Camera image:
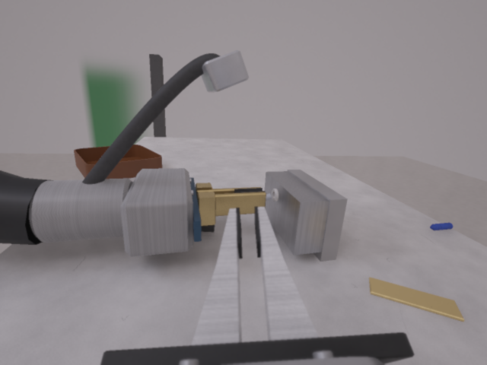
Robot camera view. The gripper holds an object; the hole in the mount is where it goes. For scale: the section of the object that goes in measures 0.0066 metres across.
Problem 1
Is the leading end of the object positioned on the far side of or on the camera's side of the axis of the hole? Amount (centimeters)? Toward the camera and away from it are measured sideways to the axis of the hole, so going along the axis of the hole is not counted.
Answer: Can't tell exactly from this view: probably between 0.7 cm to the camera's side and 0.7 cm to the far side. I'd look again from closer, or from another side.
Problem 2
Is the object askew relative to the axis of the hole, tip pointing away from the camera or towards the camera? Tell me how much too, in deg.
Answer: Can't tell exactly from this view: probably between 44 degrees towards and 2 degrees towards. I'd look again from closer, or from another side.
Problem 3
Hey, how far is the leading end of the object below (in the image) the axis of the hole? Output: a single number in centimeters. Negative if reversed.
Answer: 0.1
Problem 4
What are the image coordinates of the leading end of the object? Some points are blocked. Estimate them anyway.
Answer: (270, 196)
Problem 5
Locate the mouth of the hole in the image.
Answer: (273, 195)
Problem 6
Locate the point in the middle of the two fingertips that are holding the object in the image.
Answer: (263, 199)
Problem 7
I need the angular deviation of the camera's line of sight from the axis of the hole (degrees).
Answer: 69 degrees
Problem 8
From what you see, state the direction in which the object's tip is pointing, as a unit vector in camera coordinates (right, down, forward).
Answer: [0.94, -0.31, 0.15]
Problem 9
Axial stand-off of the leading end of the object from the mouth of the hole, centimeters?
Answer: 0.4 cm
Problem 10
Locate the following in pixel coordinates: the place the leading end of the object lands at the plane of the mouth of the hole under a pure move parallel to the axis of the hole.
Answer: (273, 196)
